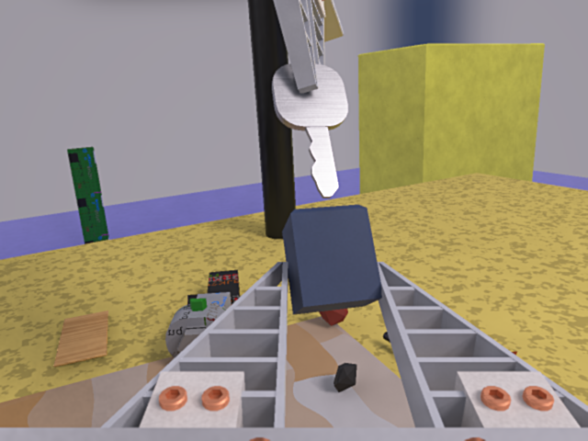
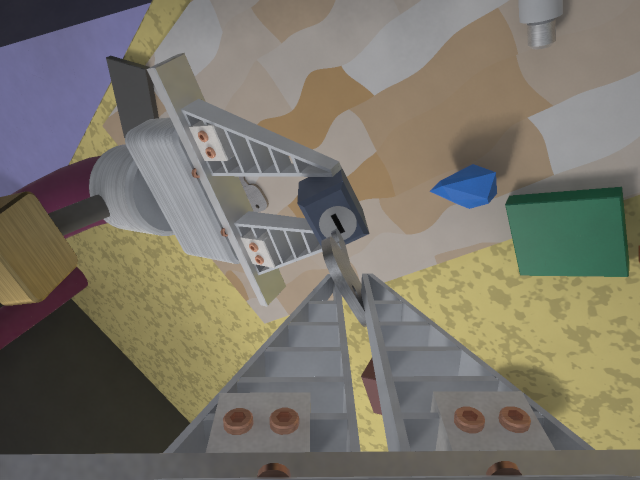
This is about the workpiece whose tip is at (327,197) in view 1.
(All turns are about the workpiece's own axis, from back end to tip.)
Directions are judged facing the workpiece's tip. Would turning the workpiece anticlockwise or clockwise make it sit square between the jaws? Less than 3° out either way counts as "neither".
Anticlockwise
